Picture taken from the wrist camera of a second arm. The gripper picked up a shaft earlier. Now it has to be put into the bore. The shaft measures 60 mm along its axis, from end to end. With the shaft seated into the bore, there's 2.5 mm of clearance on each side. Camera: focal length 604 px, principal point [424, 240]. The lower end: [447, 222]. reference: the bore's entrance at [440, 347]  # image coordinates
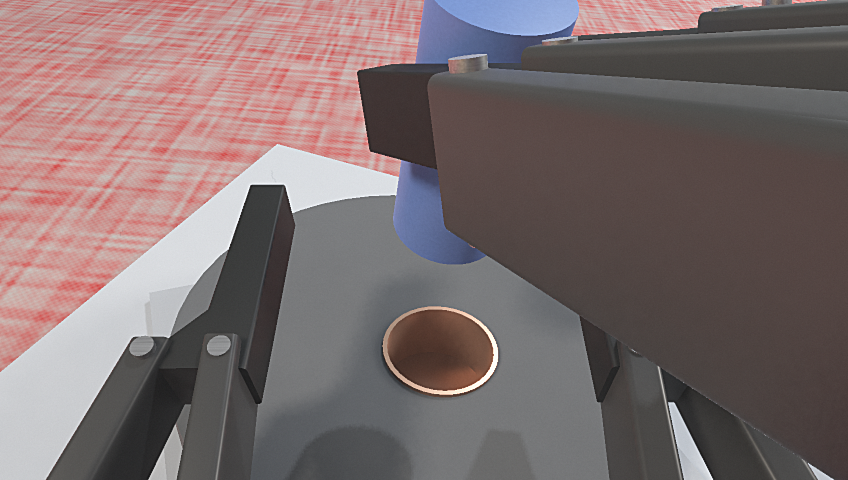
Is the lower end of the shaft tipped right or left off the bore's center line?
Left
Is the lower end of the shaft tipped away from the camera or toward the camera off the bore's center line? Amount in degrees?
Away, 10.6°
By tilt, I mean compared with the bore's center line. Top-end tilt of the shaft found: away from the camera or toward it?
The top end is tilted 10.6° toward the camera.
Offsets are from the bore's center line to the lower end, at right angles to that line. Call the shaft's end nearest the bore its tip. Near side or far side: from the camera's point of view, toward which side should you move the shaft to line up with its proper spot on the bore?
Far side
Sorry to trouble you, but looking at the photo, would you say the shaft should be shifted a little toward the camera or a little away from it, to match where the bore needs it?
away
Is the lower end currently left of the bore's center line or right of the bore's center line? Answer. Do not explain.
Left
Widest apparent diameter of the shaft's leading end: 108 px
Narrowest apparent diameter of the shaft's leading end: 78 px
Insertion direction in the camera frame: [-0.08, 0.78, 0.61]
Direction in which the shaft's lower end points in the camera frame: [-0.14, 0.65, 0.75]
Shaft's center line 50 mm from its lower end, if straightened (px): [473, 20]
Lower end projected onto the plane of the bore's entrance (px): [430, 350]
